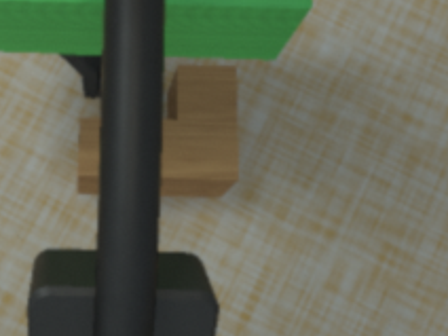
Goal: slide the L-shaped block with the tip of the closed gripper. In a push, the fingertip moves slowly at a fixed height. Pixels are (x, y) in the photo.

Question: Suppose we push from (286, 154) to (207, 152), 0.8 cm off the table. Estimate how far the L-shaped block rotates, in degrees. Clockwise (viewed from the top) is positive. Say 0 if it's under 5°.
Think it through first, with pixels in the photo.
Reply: In the photo, it goes mostly left.
The center of mass is at (166, 144). Projected to the push's height, it's at (164, 150).
The push's line passes through the center of mass.
Pushing left, through the center of mass, slides it with almost no turn.
Answer: 0
